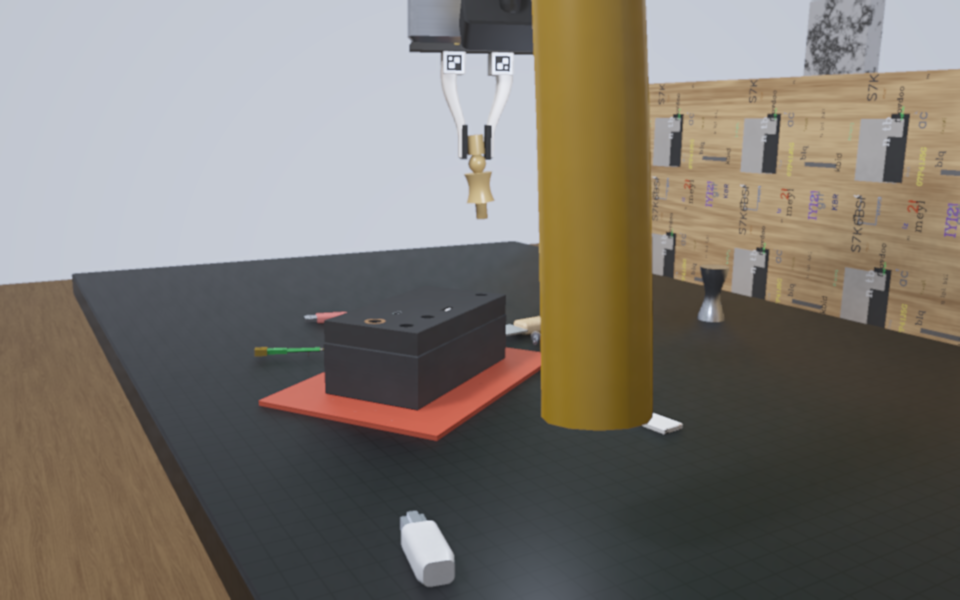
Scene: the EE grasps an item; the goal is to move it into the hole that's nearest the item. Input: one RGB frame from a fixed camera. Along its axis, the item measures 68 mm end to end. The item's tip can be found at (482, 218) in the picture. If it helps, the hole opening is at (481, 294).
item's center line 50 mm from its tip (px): (476, 157)
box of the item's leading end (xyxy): [476, 217, 487, 219]
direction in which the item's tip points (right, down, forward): [0.09, 0.97, 0.22]
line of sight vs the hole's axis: 78°
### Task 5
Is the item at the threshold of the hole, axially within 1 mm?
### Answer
no
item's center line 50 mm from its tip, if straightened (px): (482, 157)
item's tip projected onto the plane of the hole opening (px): (481, 294)
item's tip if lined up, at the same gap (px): (482, 218)
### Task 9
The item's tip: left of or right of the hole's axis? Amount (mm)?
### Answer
0 mm
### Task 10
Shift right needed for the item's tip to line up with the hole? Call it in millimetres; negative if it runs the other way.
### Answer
0
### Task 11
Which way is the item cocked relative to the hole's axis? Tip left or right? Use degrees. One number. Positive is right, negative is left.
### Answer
+6
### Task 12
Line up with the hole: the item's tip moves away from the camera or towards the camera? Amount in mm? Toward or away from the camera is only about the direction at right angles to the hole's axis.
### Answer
Can't tell exactly from this view: probably between 4 mm towards and 13 mm away. A closer look or another angle would help.
